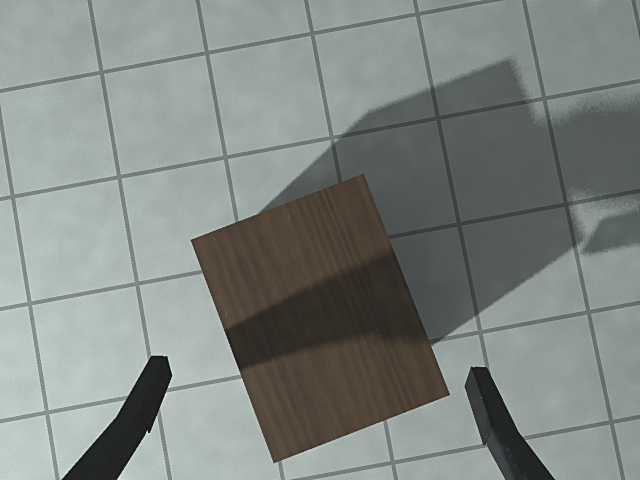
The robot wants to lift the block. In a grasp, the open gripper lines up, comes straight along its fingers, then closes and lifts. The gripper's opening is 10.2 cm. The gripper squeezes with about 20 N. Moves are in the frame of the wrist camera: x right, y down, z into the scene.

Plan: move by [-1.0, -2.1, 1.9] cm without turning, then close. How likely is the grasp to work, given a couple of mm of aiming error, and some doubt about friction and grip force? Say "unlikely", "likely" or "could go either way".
could go either way
